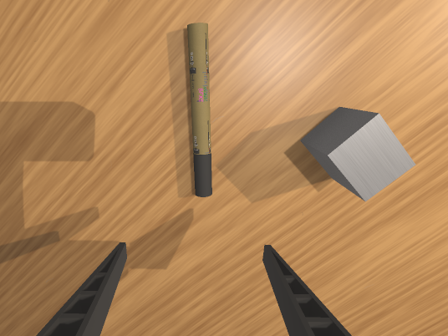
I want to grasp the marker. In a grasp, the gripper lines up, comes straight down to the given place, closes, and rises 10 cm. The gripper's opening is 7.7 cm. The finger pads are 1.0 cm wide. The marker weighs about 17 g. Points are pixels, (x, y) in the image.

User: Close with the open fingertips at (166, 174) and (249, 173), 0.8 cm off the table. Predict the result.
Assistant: It's held firmly, and lifts cleanly.
